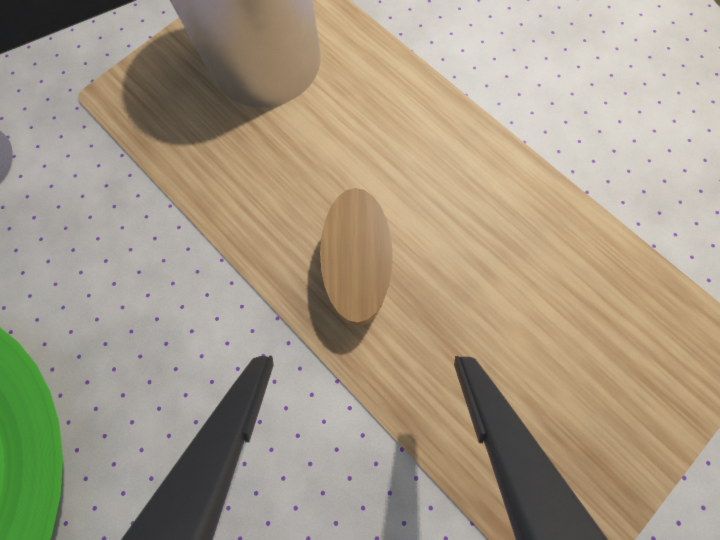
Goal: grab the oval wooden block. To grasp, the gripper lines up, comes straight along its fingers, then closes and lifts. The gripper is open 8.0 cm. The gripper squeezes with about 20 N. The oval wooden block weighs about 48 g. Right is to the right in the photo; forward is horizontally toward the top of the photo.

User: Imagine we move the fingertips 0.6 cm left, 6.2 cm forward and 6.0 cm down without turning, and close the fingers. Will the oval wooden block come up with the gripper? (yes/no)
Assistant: yes

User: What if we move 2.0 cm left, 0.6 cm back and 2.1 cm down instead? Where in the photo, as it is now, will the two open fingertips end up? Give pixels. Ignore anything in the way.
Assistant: [242, 371] and [403, 371]
